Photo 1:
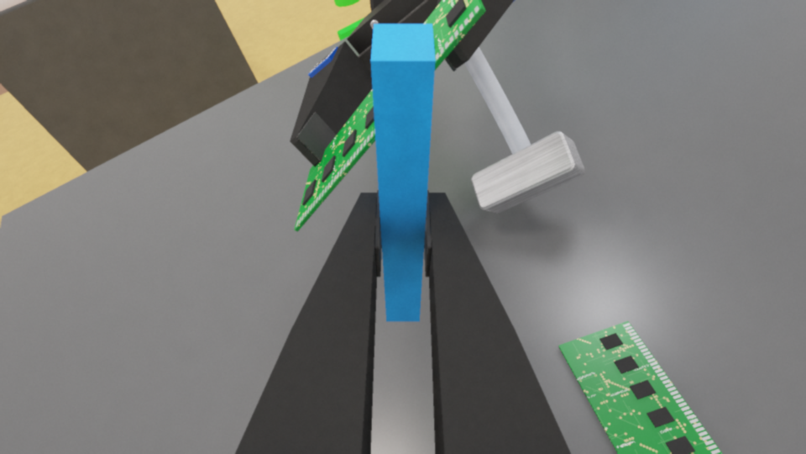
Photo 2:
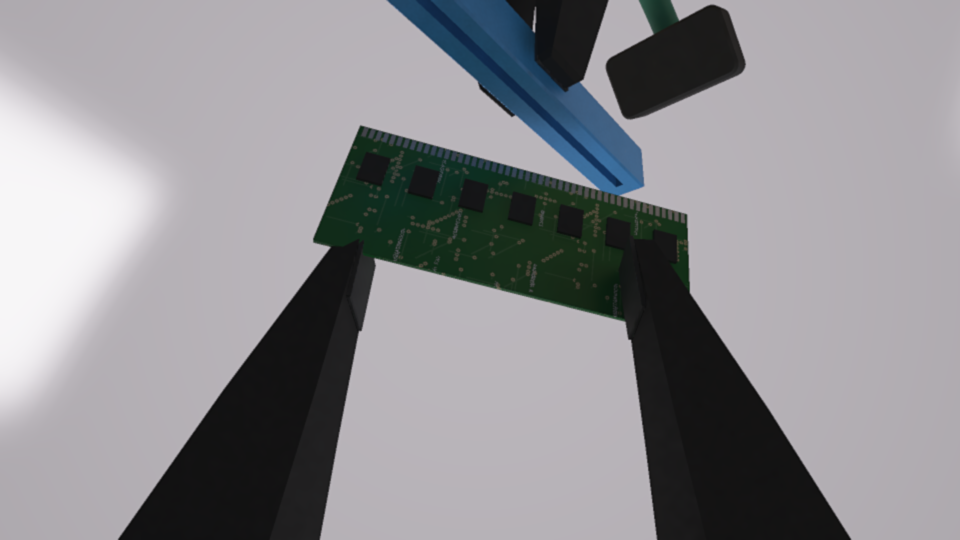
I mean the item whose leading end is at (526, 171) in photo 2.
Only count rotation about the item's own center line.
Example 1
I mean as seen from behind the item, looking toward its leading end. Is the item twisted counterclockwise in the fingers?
No
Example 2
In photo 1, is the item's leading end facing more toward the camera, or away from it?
Toward
